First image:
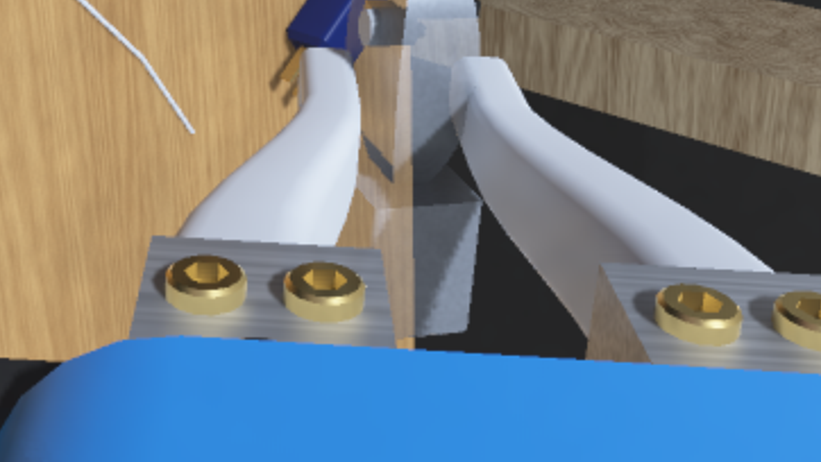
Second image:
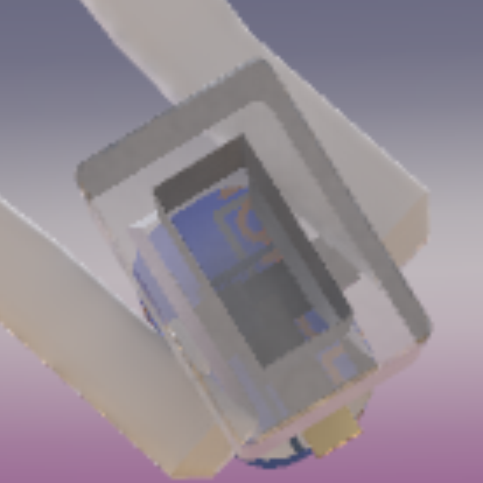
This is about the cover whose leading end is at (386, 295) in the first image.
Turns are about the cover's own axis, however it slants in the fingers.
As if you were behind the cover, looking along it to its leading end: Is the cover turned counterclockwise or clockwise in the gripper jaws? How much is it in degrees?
16° counterclockwise
